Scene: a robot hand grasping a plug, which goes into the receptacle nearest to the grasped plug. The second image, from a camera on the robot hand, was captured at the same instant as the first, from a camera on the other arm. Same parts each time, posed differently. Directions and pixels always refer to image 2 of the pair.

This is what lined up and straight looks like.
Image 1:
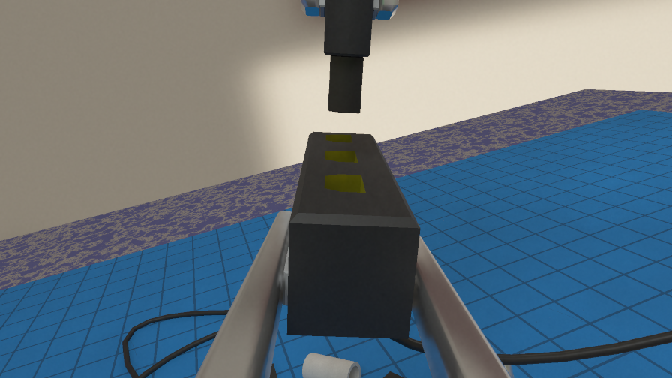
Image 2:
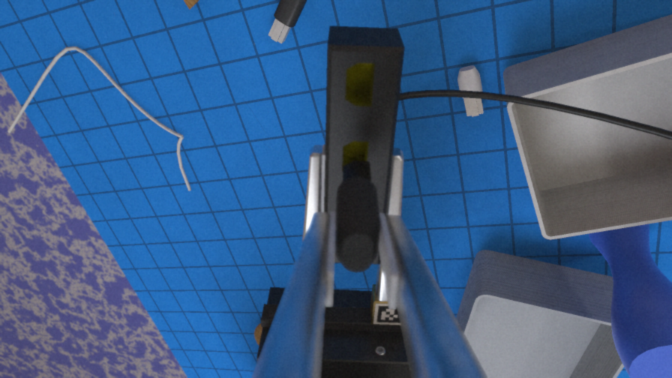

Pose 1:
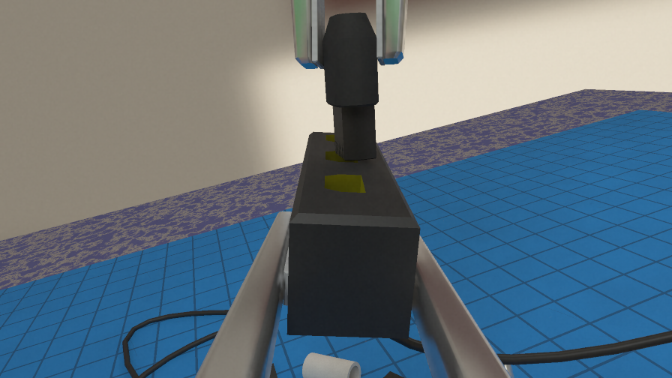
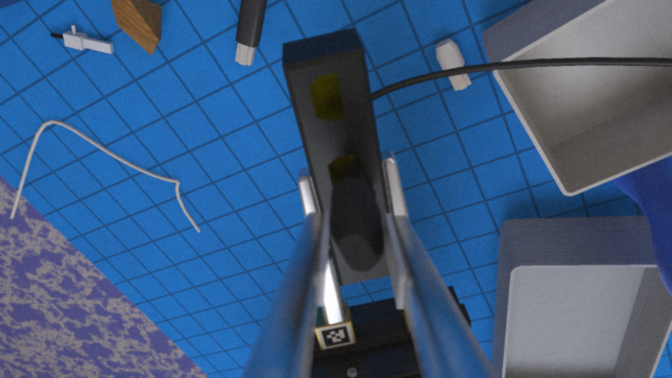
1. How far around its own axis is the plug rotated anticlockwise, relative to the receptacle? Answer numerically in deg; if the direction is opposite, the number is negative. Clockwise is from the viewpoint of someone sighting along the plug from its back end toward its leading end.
13.4

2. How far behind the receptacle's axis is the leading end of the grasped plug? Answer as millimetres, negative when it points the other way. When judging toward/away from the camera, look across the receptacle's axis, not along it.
1.8

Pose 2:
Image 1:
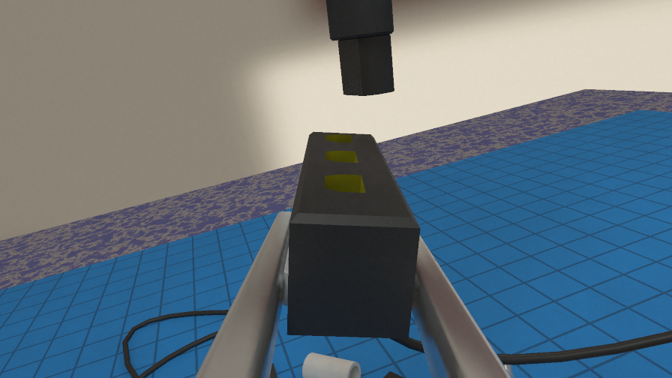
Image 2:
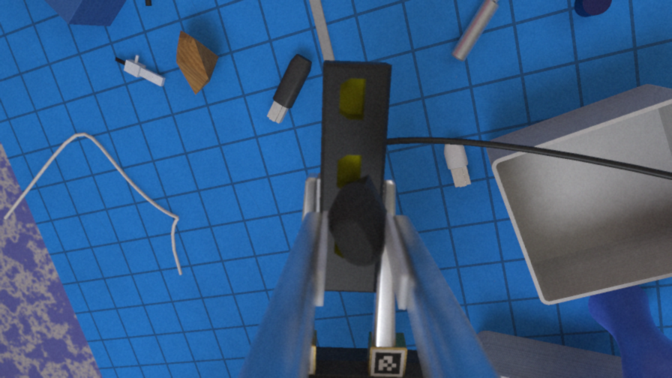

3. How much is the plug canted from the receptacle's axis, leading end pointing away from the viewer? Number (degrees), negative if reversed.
1.3

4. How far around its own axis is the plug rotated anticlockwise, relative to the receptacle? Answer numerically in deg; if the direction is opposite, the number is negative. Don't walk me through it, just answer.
29.6

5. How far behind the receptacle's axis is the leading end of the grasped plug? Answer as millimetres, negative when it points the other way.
3.8
